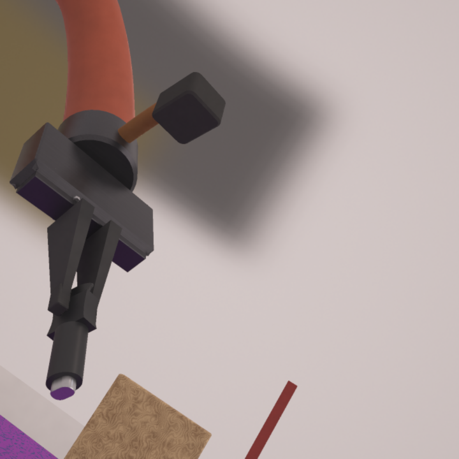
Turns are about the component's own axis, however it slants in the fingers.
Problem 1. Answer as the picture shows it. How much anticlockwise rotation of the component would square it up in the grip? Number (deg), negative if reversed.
11.0

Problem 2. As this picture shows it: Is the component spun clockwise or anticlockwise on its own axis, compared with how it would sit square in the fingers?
Clockwise

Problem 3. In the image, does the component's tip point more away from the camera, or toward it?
Toward

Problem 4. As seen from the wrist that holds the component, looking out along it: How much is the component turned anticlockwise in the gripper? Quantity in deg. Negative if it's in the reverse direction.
11.0

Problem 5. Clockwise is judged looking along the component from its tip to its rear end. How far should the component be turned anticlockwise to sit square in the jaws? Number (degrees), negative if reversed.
11.0
